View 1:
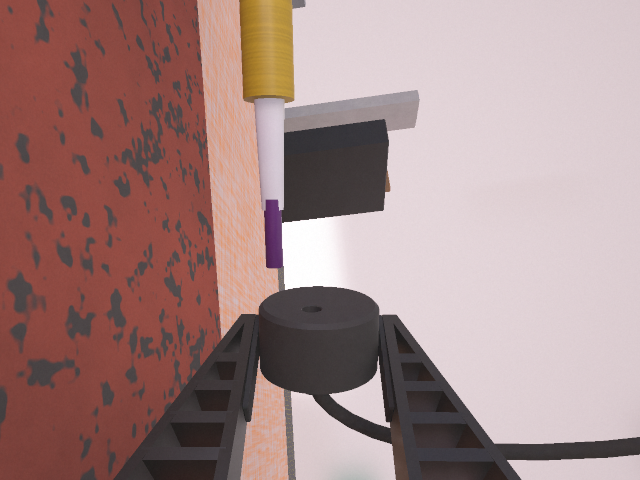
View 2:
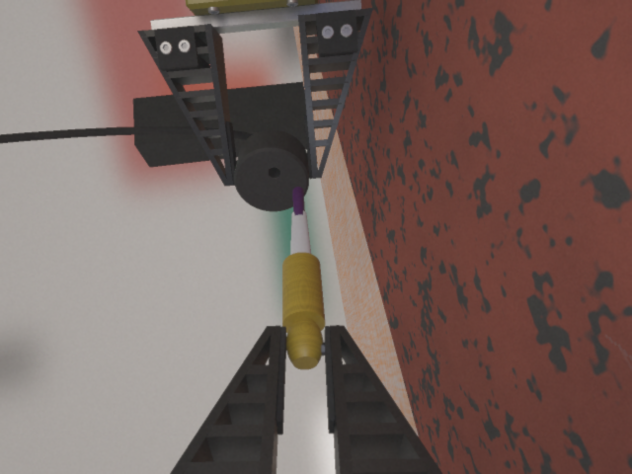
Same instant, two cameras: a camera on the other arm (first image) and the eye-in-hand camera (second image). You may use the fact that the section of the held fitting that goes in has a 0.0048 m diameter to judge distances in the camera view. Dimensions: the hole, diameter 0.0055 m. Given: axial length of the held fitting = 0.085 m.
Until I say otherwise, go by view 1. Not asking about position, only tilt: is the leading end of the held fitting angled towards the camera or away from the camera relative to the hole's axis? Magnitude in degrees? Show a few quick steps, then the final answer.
Leading end at x=274, y=266
50 mm back along its center line: x=268, y=82
If it were straight, that would be at x=271, y=80
The difference has a component of 1.7 px away from the camera
At about 0.66 px/mm, that's 1.7 / 0.66 = 2.6 mm
Its rear end leans asin(2.6 / 50) = 3° that way, so its leading end points towards the camera
So: Towards, 3°
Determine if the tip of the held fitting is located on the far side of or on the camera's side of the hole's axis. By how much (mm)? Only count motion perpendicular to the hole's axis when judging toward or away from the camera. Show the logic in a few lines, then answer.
View 1: leading end at x=274, y=266, hole at x=311, y=308
View 2: leading end at x=298, y=190, hole at x=274, y=172
Let g be the gap along the axis, d the offset away from view 1's camera, and s the offset to the right in view 1
s ≈ -10.3 mm
In view 1 it looks 11.6 mm out along the axis: 0.94 g + 0.34 d + 0.02 s = 11.6
In view 2 it looks 6.7 mm out along the axis: 0.52 g + 0.82 d + 0.24 s = 6.7
Solving: g = 11.0 mm, d = 4.2 mm
So: Far side, 4.2 mm
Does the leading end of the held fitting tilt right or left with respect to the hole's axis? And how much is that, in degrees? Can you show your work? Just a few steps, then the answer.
Leading end at x=274, y=266
50 mm back along its center line: x=268, y=82
If it were straight, that would be at x=271, y=80
The difference has a component of 3.8 px left
At about 3.83 px/mm, that's 3.8 / 3.83 = 1.0 mm
Its rear end leans asin(1.0 / 50) = 1° that way, so its leading end points right
So: Right, 1°
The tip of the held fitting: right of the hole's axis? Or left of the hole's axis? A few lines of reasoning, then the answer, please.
Leading end at x=274, y=266, hole at x=311, y=308
Gap along the axis ≈ 11.0 mm
Pushed straight in, it lands at x=275, y=304
Its miss has a component of 36.4 px left
Scale that way ≈ 3.55 px/mm
Offset = 36.4 / 3.55 = 10.3 mm
So: Left
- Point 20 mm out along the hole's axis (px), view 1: x=311, y=238
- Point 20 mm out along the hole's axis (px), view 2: x=272, y=197
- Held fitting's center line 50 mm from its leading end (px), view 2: x=301, y=274
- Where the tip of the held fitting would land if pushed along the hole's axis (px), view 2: x=298, y=177
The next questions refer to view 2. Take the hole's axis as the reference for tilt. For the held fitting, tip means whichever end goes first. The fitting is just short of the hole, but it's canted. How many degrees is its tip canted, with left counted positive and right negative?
+2°
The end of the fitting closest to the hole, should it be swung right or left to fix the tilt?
It should be swung right.
